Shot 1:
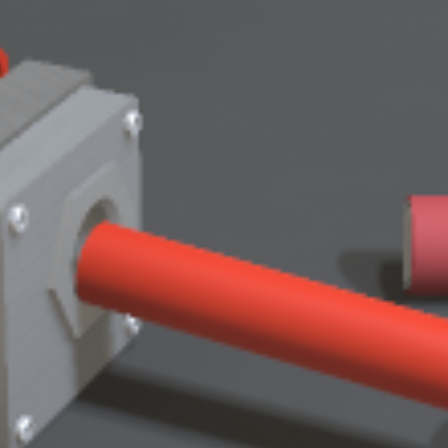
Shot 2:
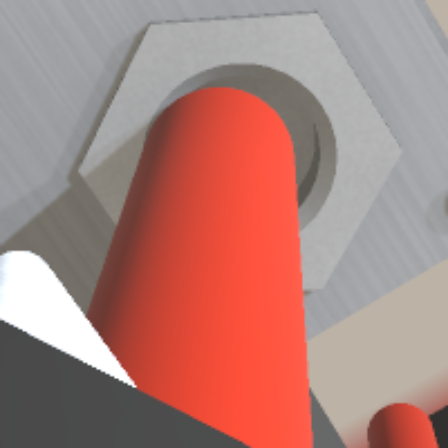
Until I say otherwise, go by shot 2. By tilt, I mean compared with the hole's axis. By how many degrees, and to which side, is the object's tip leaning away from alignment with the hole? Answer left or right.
3 degrees, right
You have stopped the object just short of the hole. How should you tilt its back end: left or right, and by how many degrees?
Right, 3°
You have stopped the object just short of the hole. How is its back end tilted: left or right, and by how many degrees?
Left, 3°
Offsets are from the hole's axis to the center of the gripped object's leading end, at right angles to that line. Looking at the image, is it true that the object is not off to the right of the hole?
Yes
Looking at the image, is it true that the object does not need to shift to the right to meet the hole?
No
